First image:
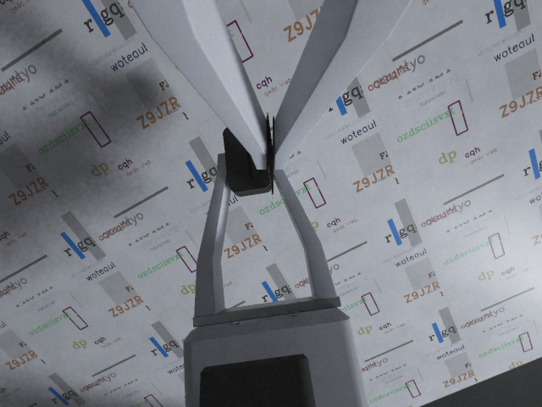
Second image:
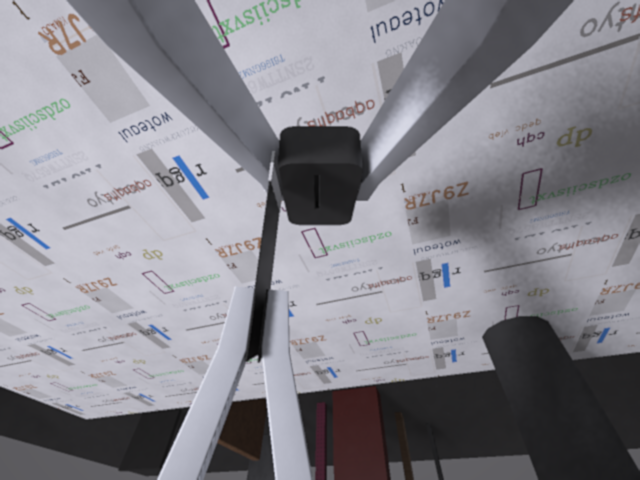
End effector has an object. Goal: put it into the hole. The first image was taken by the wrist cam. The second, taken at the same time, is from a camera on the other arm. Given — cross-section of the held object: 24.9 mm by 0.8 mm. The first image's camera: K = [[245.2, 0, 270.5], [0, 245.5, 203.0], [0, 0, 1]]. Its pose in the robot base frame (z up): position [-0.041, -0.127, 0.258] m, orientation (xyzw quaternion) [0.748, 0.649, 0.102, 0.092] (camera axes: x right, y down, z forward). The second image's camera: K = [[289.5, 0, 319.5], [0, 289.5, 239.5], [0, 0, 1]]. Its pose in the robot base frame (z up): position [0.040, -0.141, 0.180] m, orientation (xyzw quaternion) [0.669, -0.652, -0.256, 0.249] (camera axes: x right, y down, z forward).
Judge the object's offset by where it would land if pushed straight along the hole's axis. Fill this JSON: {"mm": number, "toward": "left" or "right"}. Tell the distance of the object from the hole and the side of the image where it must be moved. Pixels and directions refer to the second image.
{"mm": 14.6, "toward": "right"}
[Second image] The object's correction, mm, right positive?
14.6 mm
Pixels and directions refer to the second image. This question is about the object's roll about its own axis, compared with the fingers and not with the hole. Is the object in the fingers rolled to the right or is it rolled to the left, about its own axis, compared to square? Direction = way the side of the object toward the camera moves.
left
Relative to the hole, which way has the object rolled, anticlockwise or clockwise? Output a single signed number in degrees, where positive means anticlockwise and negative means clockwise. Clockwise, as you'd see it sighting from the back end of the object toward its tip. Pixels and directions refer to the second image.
-2
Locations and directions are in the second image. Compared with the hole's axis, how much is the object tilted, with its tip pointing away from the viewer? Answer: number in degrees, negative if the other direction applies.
-5
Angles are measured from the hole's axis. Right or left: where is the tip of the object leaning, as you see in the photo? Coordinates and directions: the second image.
right
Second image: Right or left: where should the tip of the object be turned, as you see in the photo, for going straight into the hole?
left
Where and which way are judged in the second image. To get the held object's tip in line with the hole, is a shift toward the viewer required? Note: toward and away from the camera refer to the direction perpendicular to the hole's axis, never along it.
no
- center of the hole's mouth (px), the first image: (249, 162)
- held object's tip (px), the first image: (270, 181)
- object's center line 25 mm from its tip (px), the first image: (270, 166)
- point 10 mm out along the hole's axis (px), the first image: (246, 157)
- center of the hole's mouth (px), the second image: (317, 194)
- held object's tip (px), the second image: (278, 171)
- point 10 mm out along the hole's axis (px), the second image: (316, 216)
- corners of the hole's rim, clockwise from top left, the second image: (314, 175), (319, 175), (319, 209), (315, 209)
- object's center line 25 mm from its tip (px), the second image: (269, 241)
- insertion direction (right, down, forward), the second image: [0.00, -0.93, 0.37]
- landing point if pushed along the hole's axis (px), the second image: (278, 168)
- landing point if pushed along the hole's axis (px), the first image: (270, 182)
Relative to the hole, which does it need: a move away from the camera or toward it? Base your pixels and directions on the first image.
away
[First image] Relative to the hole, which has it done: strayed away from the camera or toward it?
toward
